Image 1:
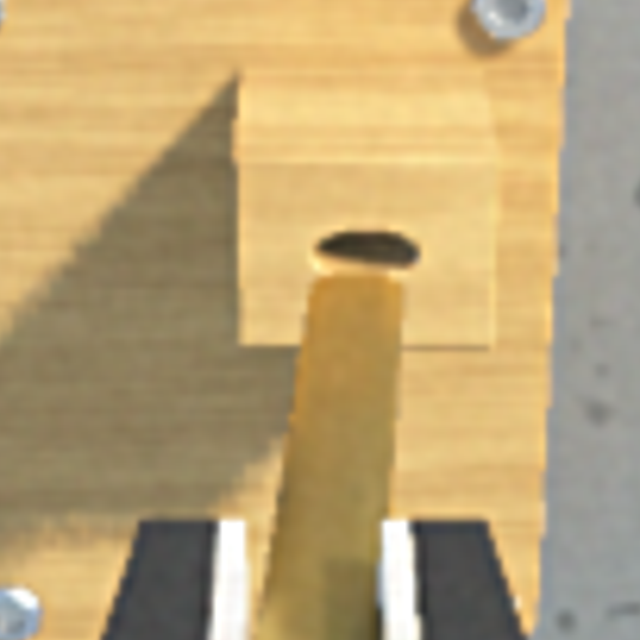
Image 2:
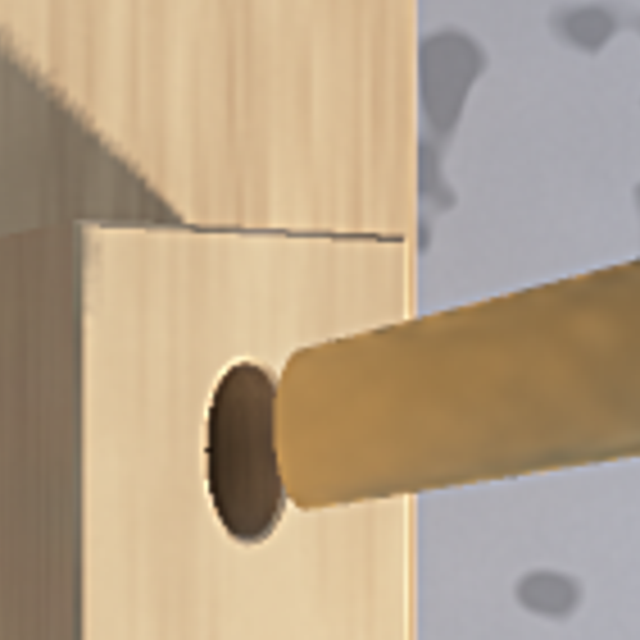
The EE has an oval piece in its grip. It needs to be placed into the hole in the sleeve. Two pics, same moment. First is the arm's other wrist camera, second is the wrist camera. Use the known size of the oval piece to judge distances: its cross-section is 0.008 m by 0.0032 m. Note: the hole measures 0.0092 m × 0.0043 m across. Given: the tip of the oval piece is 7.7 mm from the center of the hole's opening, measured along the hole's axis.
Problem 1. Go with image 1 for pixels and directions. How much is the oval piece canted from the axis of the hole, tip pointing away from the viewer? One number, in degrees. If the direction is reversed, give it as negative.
1
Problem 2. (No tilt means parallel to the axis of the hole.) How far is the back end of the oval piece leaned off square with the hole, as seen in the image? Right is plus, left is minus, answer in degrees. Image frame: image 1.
-3°
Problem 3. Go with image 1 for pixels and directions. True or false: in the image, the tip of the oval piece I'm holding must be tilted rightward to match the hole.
False
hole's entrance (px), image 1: (365, 255)
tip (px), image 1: (357, 288)
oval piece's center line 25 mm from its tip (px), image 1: (344, 411)
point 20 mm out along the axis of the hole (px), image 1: (370, 346)
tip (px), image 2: (303, 430)
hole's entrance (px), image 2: (247, 450)
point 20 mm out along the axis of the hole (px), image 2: (402, 441)
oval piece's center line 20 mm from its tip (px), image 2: (474, 393)
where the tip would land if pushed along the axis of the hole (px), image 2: (247, 433)
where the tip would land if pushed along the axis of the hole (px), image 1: (356, 255)
